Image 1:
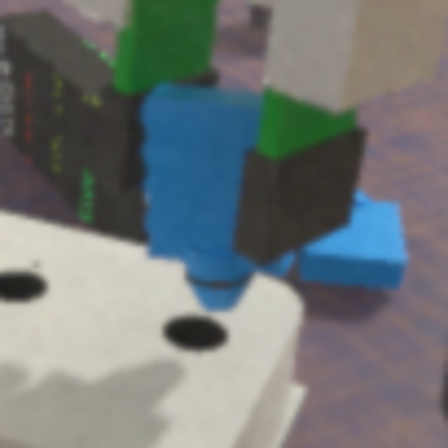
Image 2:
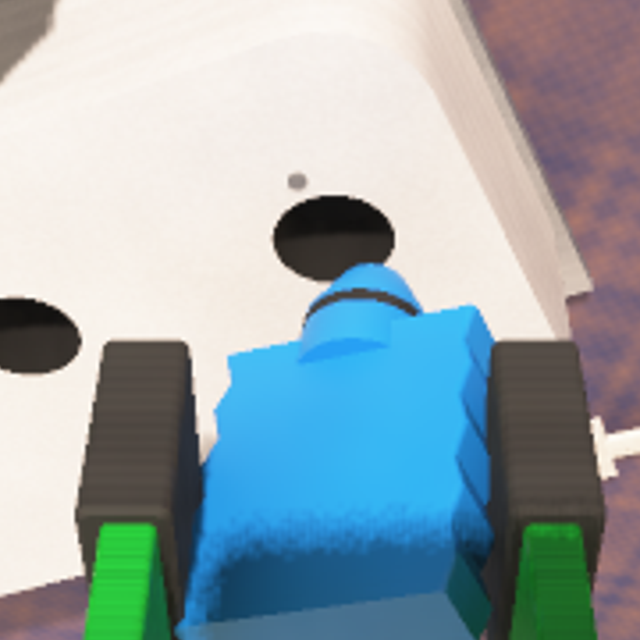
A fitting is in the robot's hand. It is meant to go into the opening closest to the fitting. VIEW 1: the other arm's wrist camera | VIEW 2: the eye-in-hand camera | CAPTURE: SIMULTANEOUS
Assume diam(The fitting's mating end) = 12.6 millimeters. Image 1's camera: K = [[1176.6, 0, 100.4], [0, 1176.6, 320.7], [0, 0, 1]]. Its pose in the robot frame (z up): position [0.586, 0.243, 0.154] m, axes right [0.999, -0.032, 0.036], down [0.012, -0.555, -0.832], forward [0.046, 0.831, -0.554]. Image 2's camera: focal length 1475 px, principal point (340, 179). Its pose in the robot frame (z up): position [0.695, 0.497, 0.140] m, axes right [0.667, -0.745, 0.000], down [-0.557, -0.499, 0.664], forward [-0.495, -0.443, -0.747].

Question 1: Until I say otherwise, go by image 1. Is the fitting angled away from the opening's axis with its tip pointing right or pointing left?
right
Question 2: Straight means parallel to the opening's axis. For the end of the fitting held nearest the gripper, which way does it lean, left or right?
left
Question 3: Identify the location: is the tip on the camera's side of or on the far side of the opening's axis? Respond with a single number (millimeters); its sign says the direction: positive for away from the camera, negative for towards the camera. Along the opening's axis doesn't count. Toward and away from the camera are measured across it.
-1.7
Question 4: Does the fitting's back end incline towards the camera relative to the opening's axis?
no
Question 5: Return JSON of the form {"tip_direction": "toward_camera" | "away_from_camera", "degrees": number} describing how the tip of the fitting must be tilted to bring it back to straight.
{"tip_direction": "away_from_camera", "degrees": 5}
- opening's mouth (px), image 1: (195, 333)
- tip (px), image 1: (218, 303)
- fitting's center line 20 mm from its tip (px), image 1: (219, 203)
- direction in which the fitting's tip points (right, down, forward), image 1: [0.04, 0.88, 0.47]
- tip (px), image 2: (373, 289)
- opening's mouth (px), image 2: (333, 240)
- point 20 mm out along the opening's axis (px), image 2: (333, 387)
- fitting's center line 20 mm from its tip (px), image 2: (350, 446)
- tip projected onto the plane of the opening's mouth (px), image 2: (372, 233)
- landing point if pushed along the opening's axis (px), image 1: (215, 340)
